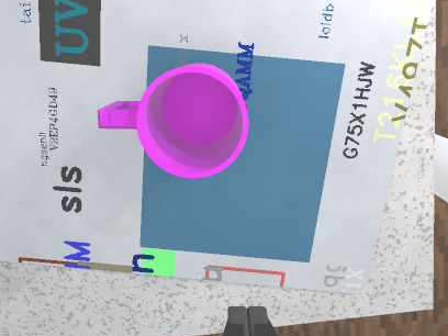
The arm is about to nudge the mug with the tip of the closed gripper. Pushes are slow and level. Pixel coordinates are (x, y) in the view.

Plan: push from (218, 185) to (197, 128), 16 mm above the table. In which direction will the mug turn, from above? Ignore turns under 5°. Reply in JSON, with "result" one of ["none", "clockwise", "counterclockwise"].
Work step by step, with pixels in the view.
In the view, it goes mostly up.
The center of mass is at (188, 113). Projected to the push's height, it's at (190, 109).
The push's line passes through the center of mass.
Pushing up, through the center of mass, slides it with almost no turn.
Answer: {"result": "none"}
